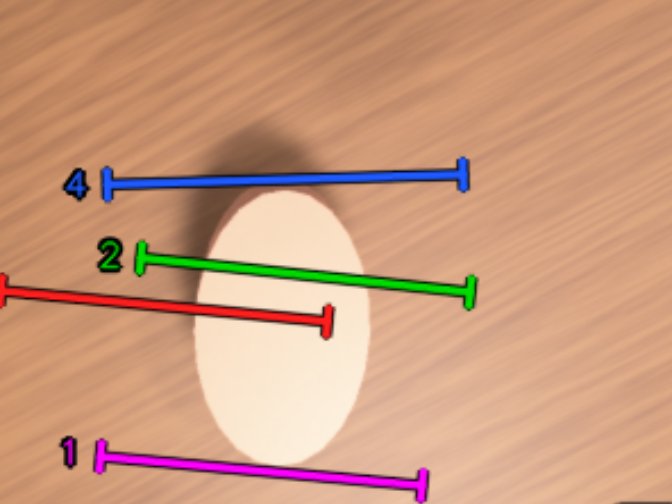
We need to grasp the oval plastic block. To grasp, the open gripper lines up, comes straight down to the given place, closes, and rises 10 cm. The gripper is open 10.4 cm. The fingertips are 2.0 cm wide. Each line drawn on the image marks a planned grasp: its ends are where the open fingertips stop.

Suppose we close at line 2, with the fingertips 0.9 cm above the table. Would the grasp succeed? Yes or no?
Yes
